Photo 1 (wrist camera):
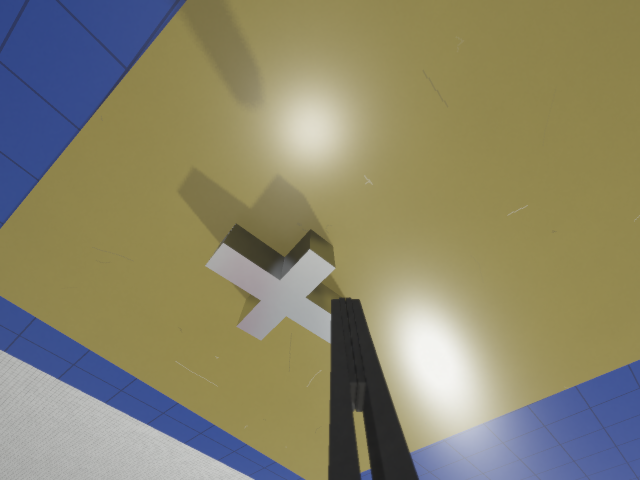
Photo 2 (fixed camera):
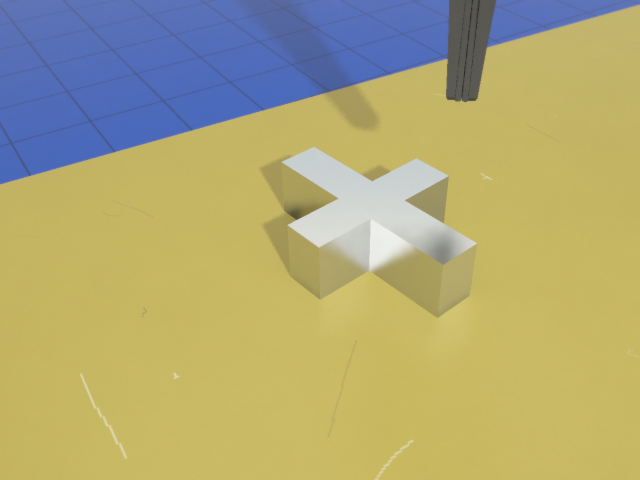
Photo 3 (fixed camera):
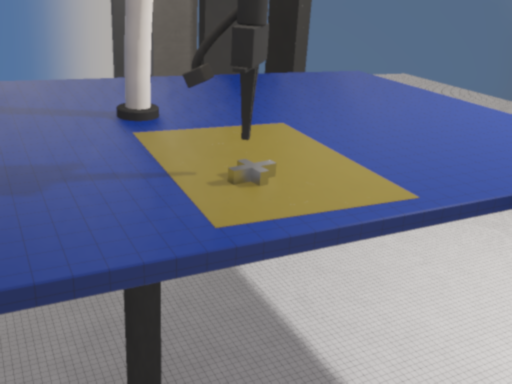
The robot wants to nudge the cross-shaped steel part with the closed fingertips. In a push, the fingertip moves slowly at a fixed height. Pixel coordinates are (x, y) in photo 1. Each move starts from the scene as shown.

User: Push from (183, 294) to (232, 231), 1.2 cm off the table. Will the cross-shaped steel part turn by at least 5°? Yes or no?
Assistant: Yes

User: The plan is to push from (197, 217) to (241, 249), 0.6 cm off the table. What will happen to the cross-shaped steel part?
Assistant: It slides along with almost no turn.

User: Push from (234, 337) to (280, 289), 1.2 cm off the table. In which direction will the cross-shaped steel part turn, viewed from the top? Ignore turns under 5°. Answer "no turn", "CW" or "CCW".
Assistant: no turn

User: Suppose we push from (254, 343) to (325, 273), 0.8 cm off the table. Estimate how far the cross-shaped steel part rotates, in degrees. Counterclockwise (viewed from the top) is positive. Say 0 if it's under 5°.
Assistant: 41

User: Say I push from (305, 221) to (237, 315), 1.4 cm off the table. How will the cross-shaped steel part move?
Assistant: It slides, and turns counterclockwise by about 40° (seen from above).

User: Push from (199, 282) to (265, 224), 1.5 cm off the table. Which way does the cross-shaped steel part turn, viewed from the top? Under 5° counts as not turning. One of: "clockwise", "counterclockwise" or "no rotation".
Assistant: clockwise

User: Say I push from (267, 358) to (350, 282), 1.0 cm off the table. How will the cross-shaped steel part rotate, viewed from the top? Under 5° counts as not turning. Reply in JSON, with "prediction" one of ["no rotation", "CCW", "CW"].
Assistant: {"prediction": "CCW"}

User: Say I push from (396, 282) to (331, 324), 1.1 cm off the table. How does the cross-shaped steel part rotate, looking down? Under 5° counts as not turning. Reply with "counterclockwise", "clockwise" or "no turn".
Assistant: clockwise

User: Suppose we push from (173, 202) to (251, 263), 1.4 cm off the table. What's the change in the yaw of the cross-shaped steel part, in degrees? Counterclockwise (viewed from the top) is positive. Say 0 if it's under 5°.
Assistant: 0

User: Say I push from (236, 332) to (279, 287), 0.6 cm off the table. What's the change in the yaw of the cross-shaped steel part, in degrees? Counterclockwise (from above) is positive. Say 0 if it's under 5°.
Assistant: 0

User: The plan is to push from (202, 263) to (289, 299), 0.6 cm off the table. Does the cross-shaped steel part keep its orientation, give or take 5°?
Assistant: No

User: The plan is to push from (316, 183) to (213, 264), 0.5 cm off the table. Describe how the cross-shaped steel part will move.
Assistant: It slides, and turns counterclockwise by about 35° (seen from above).

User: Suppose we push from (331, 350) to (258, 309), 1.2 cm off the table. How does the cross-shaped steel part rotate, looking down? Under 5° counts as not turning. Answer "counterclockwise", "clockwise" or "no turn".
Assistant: clockwise

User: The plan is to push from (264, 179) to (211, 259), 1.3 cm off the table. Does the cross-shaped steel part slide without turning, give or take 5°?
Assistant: No.
